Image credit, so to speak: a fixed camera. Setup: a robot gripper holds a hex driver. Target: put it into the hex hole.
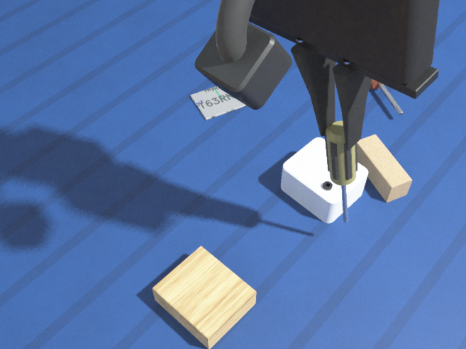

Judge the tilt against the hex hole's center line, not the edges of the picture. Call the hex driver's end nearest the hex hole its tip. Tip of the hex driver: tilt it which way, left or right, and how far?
11° to the left
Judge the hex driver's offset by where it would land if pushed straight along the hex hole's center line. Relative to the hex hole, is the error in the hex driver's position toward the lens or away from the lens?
Toward the lens
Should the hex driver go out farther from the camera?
Yes
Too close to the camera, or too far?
Too close.
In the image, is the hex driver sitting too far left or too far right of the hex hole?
Right
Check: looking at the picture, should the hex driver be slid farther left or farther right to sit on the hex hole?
Farther left
